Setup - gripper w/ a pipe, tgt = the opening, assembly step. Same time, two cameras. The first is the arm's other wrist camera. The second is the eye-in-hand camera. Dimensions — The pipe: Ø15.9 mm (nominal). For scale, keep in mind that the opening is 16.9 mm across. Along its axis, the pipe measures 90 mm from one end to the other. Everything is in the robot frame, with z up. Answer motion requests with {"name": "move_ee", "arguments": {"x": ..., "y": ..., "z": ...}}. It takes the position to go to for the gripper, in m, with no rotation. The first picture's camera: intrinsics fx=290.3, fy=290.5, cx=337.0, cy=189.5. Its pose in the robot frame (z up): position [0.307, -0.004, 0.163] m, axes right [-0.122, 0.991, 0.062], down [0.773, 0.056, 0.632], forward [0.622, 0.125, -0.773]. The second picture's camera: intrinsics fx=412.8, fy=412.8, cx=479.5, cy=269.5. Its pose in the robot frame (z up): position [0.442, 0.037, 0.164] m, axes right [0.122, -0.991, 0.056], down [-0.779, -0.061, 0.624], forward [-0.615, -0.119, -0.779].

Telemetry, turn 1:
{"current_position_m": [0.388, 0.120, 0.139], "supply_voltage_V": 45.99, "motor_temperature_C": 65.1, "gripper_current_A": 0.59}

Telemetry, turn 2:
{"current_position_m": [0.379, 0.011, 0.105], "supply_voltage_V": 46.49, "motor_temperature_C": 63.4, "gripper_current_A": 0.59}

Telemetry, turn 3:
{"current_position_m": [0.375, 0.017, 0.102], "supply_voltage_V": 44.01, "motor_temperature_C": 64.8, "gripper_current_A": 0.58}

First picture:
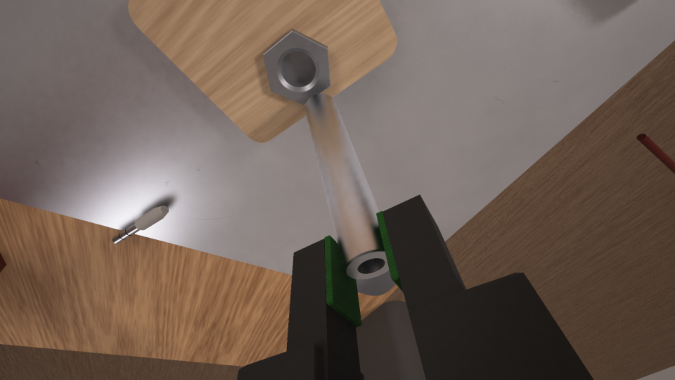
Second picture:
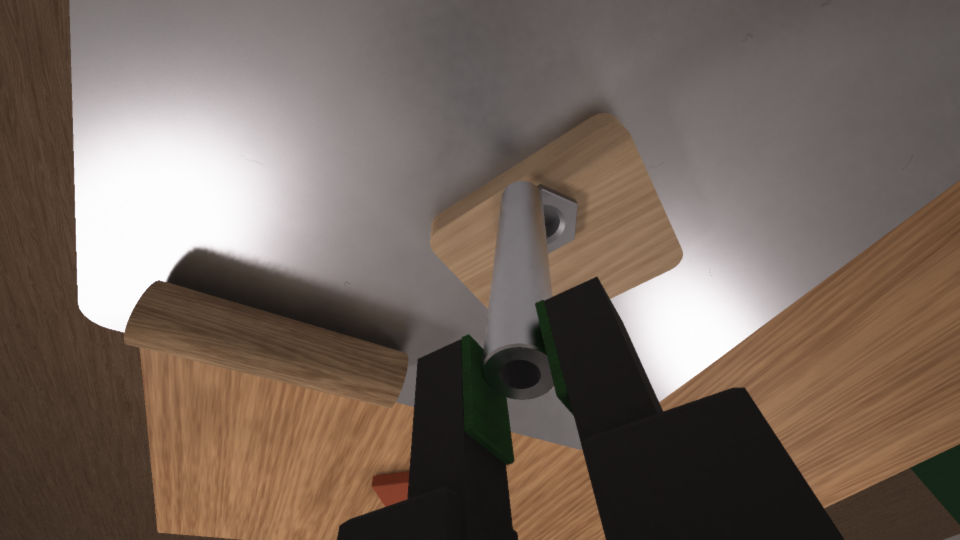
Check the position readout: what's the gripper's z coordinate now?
0.102
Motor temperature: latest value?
64.8 C
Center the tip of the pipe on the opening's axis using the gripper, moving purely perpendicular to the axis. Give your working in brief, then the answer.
Now at [0.375, 0.017, 0.102]
Move by [-0.015, -0.012, 0.000]
x: 0.375 - 0.015 = 0.360
y: 0.017 - 0.012 = 0.005
z: 0.102 + 0.000 = 0.102
=> {"name": "move_ee", "arguments": {"x": 0.360, "y": 0.005, "z": 0.102}}
